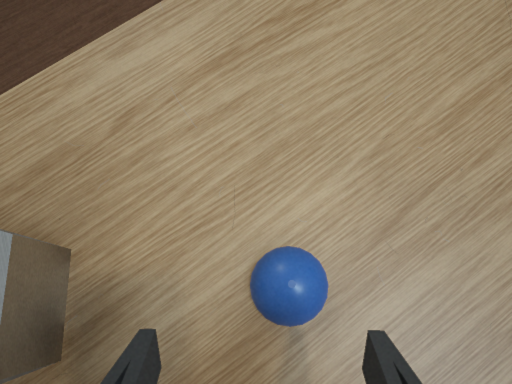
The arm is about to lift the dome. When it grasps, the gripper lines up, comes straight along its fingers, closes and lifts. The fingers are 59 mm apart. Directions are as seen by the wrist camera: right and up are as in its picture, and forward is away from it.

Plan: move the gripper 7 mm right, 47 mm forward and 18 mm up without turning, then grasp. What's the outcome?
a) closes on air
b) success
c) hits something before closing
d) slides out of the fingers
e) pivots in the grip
d

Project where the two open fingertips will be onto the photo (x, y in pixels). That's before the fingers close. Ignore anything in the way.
[205, 257] and [348, 257]

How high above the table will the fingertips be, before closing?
19 mm

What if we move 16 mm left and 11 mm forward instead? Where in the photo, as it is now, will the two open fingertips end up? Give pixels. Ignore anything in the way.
[117, 333] and [303, 334]

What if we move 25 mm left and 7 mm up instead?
[73, 324] and [278, 325]

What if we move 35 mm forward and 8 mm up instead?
[182, 289] and [337, 290]

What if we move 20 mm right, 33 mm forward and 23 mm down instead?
[235, 371] and [392, 372]
